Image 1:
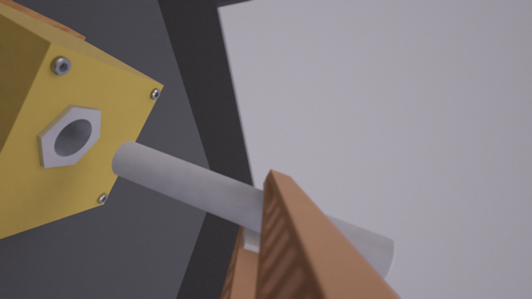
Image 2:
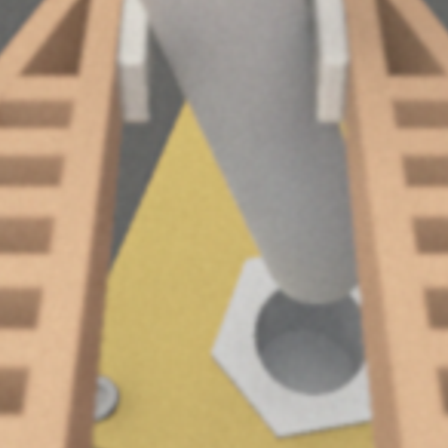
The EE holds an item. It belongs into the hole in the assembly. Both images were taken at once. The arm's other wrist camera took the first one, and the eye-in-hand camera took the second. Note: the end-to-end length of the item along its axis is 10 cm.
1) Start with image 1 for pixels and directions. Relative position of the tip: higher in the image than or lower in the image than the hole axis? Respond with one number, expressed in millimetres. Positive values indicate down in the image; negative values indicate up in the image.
-3.2
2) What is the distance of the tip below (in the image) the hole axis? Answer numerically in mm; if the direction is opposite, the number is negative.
-3.2
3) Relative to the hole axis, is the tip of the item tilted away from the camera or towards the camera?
Away
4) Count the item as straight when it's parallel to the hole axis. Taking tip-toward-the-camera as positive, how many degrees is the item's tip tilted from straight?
-7 degrees
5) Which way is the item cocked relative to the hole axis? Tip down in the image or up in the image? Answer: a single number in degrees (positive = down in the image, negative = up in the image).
8
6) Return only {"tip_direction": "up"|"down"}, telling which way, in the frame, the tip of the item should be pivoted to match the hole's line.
{"tip_direction": "up"}
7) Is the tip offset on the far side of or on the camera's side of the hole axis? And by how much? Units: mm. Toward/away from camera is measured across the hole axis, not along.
3.8 mm to the far side
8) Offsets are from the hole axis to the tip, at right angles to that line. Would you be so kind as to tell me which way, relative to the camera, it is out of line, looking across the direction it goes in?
Away from the camera
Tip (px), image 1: (125, 158)
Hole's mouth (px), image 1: (74, 137)
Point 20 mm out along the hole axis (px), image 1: (118, 164)
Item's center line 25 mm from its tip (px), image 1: (182, 180)
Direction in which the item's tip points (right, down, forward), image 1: [-0.93, -0.33, 0.17]
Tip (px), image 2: (318, 249)
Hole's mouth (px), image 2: (311, 335)
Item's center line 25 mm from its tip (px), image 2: (288, 168)
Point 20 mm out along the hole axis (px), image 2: (319, 284)
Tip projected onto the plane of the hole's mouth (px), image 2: (311, 300)
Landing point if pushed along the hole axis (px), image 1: (85, 134)
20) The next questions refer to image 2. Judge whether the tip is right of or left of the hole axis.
Left
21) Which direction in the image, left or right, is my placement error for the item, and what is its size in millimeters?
Left, 0.8 mm
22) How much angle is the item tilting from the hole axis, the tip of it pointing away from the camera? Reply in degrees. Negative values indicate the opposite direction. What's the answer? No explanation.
2
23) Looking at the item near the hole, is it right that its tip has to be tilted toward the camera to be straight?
Yes
